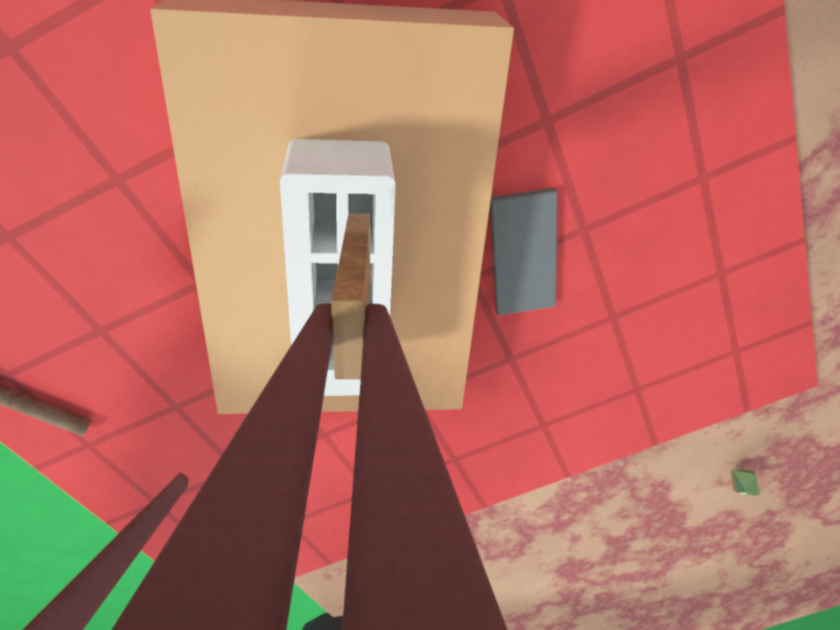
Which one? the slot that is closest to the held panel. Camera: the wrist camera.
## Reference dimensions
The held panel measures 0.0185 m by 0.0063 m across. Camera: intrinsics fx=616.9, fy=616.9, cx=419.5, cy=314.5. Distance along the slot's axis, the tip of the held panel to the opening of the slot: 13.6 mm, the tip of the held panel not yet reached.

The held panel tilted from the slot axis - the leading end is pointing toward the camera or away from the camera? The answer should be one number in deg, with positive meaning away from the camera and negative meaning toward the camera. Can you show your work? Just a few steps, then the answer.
If it were straight, the held panel would be seen about 28° from end-on
It's seen about 20° from end-on
Its rear end leans 28 - 20 = 8° toward the camera, so its leading end points away from the camera
Answer: 8
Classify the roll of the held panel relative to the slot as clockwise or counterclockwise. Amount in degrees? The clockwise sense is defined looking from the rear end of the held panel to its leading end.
counterclockwise, 2°
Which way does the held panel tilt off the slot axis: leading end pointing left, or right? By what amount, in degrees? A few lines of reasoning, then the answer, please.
Leading end at (359, 244)
50 mm back along its center line: (350, 321)
If it were straight, that would be at (362, 349)
The difference has a component of 11.0 px left
At about 4.52 px/mm, that's 11.0 / 4.52 = 2.4 mm
Its rear end leans asin(2.4 / 50) = 3° that way, so its leading end points right
Answer: right, 3°
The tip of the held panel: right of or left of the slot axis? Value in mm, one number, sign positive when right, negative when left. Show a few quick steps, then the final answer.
Leading end at (359, 244), slot at (362, 224)
Gap along the axis ≈ 13.6 mm
Pushed straight in, it lands at (359, 223)
Its miss has a component of 2.9 px left
Scale that way ≈ 3.24 px/mm
Offset = 2.9 / 3.24 = 0.9 mm
Answer: -0.9
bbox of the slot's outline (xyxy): [348, 193, 376, 254]
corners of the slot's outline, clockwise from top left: (348, 193), (376, 194), (374, 254), (348, 253)
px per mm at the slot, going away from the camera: 2.9
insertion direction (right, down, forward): [-0.09, -0.57, 0.82]
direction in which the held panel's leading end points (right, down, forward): [-0.05, -0.44, 0.90]
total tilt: 9°
